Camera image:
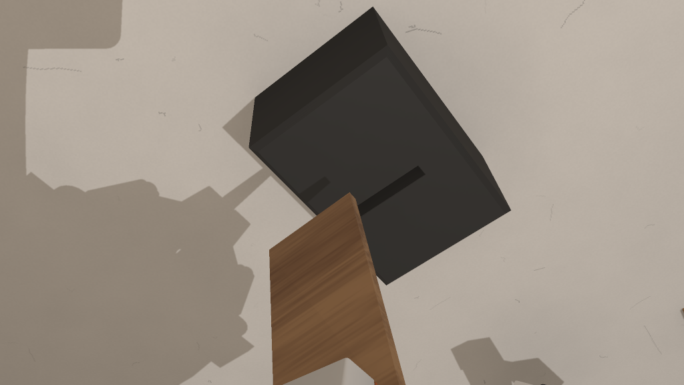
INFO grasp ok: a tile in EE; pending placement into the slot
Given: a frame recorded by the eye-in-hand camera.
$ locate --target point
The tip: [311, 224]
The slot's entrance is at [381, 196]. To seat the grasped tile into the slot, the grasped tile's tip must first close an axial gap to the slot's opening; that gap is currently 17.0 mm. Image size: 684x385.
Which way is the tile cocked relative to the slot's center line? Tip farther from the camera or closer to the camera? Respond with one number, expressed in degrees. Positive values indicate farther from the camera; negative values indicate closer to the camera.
2
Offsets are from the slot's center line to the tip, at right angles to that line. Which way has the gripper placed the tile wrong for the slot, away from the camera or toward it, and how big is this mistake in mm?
Toward the camera, 6.2 mm.
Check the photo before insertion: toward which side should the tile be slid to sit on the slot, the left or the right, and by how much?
The right, 19.6 mm
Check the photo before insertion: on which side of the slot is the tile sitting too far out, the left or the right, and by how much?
The left, 19.6 mm
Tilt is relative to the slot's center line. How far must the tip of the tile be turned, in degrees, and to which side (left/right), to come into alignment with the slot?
3 degrees, right
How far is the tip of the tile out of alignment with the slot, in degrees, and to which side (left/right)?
3 degrees, left
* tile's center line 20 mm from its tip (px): [318, 273]
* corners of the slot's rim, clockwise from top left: [339, 217], [418, 166], [425, 174], [347, 225]
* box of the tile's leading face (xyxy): [269, 191, 355, 255]
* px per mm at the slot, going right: 3.5
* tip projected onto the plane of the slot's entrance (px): [310, 187]
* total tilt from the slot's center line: 4 degrees
